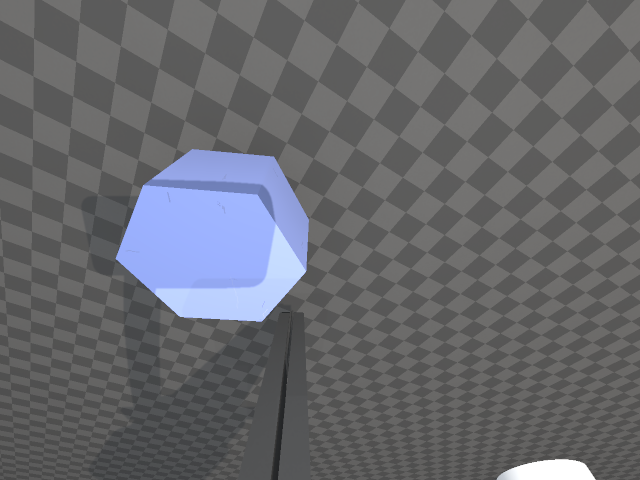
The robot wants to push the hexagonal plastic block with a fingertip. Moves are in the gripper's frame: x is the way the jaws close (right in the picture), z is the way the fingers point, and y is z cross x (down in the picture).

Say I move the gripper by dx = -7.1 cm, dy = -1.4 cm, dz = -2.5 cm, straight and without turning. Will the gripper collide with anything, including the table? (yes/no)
no

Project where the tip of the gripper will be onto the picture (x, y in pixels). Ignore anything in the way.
(96, 350)
